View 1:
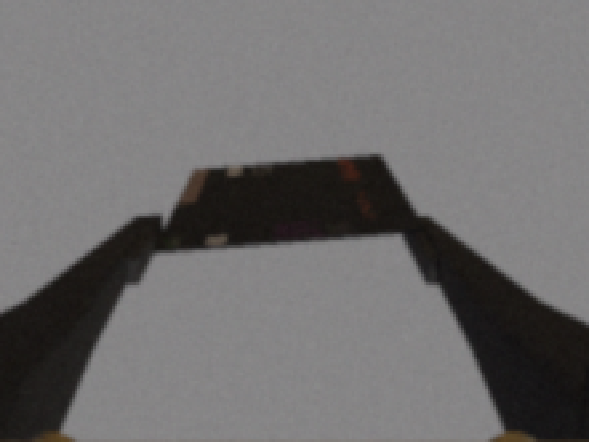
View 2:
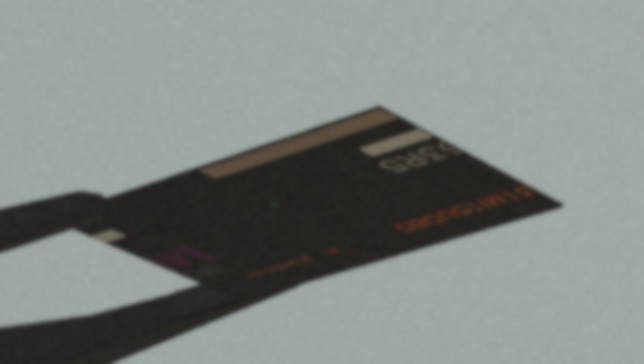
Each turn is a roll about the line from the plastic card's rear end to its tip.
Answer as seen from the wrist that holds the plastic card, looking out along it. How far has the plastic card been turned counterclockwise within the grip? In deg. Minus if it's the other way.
+5
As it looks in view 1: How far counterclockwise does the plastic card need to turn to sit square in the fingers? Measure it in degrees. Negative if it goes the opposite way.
-5
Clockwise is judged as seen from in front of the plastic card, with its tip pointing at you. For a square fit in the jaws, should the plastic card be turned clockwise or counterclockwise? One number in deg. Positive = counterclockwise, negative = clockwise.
+5
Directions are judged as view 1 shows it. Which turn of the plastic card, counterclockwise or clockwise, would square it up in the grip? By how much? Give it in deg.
5 degrees clockwise
